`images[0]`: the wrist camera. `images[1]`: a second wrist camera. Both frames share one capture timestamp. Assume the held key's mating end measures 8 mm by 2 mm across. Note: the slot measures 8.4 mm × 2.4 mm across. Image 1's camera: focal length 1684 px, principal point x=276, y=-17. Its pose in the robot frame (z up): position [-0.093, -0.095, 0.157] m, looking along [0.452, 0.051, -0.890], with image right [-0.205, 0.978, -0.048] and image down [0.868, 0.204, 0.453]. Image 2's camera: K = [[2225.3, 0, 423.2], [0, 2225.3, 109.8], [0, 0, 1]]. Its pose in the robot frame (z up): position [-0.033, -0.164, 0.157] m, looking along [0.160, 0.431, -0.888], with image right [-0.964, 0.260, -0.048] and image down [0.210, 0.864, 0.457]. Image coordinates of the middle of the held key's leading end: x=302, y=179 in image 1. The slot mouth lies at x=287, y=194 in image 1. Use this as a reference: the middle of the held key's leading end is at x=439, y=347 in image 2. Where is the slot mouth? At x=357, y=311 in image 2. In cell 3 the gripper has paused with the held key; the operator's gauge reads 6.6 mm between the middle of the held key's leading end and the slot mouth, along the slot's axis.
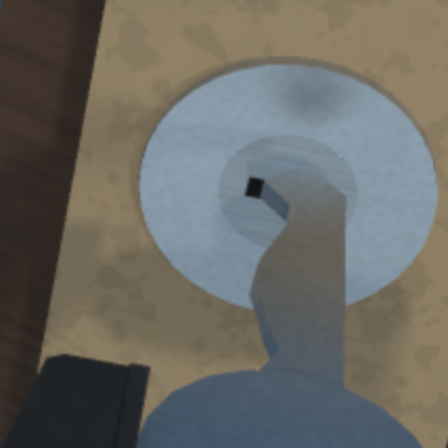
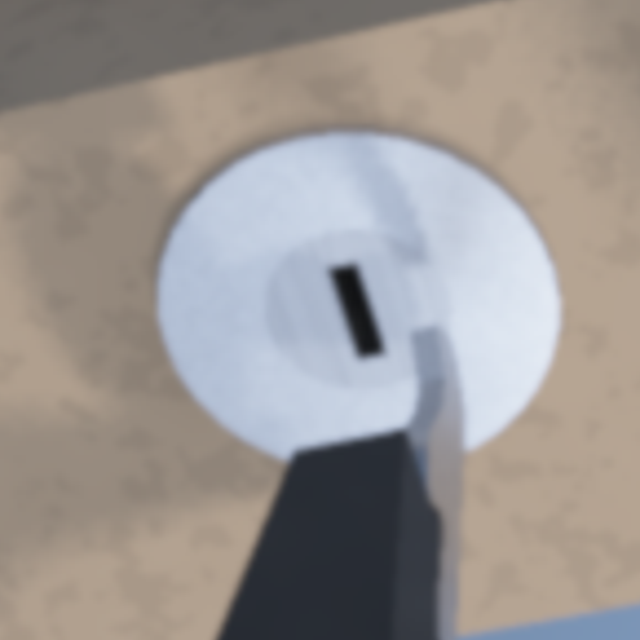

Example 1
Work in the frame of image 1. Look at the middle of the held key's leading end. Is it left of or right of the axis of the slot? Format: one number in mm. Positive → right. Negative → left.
+1.3
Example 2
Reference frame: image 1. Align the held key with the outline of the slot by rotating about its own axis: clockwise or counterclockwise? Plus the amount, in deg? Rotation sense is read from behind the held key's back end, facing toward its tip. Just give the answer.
clockwise, 1°
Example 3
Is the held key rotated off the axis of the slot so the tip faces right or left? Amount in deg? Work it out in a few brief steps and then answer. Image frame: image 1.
Tip at x=302, y=179
30 mm back along its center line: x=292, y=390
If it were straight, that would be at x=289, y=391
The difference has a component of 2.2 px right
At about 12.74 px/mm, that's 2.2 / 12.74 = 0.2 mm
Its back end leans asin(0.2 / 30) = 0° that way
Answer: 0°
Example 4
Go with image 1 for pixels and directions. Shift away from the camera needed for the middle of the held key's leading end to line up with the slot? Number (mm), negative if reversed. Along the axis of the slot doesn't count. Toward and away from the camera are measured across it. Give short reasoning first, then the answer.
Image 1: tip at x=302, y=179, slot at x=287, y=194
Image 2: tip at x=439, y=347, slot at x=357, y=311
Let g be the gap along the axis, d the offset away from image 1's camera, and s the offset to the right in image 1
s ≈ 1.3 mm
In image 1 it looks -1.5 mm out along the axis: 0.56 g + 0.83 d - 0.01 s = -1.5
In image 2 it looks 6.1 mm across the axis (right is positive): -0.85 d + 0.52 s = 6.1
Solving: g = 6.8 mm, d = -6.4 mm
Answer: +6.4
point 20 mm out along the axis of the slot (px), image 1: x=278, y=320
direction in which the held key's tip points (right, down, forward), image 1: [0.04, -0.45, 0.89]
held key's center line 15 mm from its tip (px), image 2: x=430, y=475
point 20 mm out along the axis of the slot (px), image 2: x=335, y=473
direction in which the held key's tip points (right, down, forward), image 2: [0.04, -0.46, 0.89]
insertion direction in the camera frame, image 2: [0.05, -0.46, 0.89]
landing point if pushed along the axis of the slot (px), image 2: x=443, y=298
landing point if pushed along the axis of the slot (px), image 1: x=305, y=141
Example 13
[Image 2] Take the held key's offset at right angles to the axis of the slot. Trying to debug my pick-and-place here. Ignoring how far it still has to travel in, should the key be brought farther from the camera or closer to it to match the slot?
Farther
